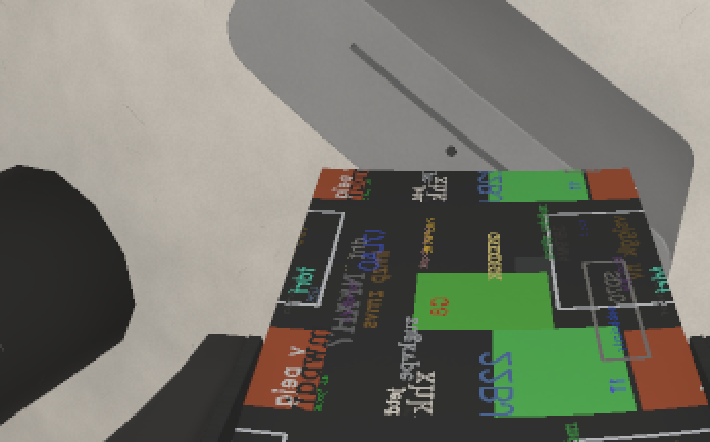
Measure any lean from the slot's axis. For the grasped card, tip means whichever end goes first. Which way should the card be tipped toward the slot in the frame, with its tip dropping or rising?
dropping

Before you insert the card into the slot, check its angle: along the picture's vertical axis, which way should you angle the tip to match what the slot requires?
Down

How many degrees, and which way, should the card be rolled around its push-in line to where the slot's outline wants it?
35° clockwise.

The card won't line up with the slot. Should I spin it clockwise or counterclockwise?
Spin it 35° clockwise.

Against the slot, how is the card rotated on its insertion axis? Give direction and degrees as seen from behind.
Anticlockwise 35°

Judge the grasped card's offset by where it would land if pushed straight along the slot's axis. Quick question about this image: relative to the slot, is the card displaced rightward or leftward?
It's displaced rightward.

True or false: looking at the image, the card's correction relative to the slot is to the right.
False

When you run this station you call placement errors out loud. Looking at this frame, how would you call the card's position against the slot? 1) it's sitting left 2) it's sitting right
2

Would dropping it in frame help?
No

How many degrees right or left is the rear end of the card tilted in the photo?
17° right.
